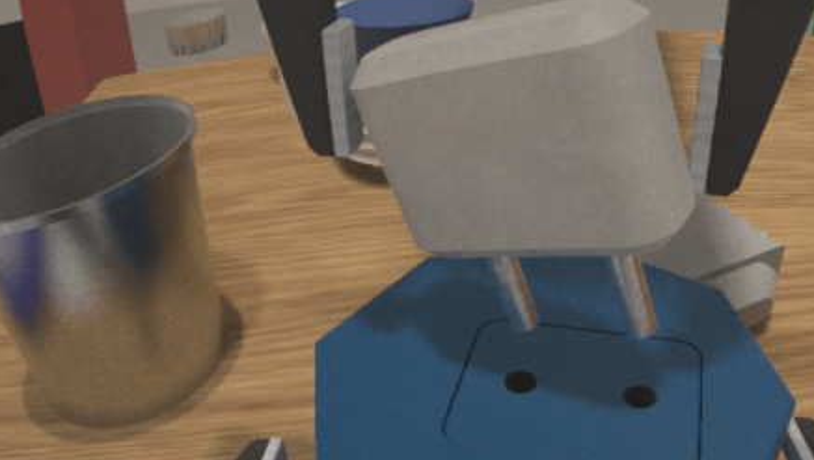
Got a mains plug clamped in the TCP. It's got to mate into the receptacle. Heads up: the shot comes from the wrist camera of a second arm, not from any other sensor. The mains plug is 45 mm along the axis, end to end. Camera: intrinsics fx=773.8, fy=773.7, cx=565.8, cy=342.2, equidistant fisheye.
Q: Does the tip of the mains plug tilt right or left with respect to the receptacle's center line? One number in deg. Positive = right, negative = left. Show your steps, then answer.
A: Tip at [582, 329]
30 mm back along its center line: [518, 138]
If it were straight, that would be at [594, 135]
The difference has a component of 76.7 px left
At about 8.13 px/mm, that's 76.7 / 8.13 = 9.4 mm
Its rear end leans asin(9.4 / 30) = 18° that way, so its tip points right
Answer: 18
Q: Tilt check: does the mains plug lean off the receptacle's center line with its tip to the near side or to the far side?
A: near side
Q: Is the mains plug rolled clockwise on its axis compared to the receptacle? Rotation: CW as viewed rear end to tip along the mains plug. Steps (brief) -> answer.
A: Across its tip, its midline runs from [515, 326] to [656, 332]
Matched to the receptacle, that would run from [507, 340] to [661, 317]
So it's rolled about 17° clockwise
Answer: yes
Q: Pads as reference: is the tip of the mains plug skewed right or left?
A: right
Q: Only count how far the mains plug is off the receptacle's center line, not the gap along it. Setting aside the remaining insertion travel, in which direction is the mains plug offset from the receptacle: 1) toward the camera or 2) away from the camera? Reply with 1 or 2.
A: 1
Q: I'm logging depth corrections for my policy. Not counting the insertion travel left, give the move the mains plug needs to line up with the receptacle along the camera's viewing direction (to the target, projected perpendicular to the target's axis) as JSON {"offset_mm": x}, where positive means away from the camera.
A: {"offset_mm": 2.7}
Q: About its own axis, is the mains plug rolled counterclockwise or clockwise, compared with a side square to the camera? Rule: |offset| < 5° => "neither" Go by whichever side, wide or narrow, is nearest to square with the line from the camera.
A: clockwise
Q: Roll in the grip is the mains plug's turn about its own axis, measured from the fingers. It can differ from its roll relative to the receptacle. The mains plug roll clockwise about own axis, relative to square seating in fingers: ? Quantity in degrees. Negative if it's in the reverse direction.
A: 16
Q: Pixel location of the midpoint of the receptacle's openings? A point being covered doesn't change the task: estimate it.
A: [580, 389]
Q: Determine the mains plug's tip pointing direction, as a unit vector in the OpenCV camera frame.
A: [0.28, 0.79, 0.55]
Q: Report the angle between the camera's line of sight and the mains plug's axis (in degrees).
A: 57
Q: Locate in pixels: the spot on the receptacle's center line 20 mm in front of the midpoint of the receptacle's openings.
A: [586, 285]
